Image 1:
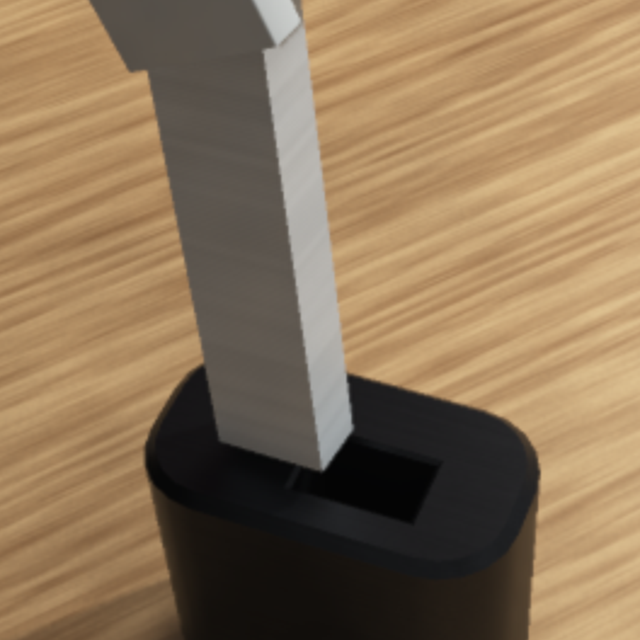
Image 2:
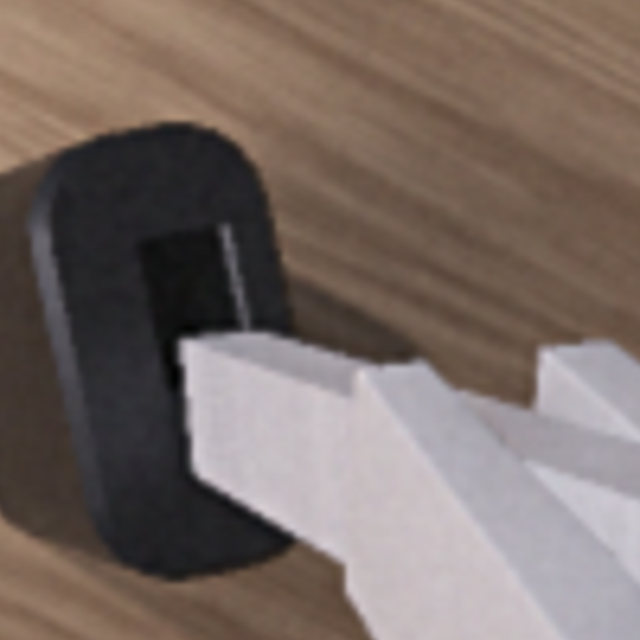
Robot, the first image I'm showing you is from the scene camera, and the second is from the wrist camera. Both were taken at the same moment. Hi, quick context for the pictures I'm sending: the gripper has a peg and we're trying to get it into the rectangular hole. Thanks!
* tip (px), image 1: (286, 437)
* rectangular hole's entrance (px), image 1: (364, 474)
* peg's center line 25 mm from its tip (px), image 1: (261, 280)
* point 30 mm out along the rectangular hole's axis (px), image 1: (354, 309)
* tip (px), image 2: (224, 402)
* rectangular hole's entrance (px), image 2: (197, 307)
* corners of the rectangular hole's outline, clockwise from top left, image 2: (140, 244), (223, 227), (253, 370), (171, 387)
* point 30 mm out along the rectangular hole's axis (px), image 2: (321, 298)
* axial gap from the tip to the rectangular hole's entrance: 2.7 mm
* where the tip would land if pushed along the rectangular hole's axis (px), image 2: (215, 401)
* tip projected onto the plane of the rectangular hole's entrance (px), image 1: (288, 450)
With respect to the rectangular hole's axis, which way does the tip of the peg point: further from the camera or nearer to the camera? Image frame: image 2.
further
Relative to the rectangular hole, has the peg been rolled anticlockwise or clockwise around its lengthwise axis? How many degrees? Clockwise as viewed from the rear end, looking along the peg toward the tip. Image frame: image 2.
5 degrees clockwise
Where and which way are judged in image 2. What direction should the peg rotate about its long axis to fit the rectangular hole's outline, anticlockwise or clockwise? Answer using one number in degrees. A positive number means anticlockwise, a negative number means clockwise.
5
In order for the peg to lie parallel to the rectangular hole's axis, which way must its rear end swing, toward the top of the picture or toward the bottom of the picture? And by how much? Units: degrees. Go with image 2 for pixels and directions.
6 degrees up
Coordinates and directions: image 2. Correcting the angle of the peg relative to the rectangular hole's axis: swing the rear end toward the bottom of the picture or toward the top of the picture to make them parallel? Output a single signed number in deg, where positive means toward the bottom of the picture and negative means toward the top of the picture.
-6
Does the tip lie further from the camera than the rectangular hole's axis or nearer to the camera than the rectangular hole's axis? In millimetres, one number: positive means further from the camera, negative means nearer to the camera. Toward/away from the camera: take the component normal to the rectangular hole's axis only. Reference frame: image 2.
1.8
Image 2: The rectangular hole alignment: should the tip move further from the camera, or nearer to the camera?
nearer
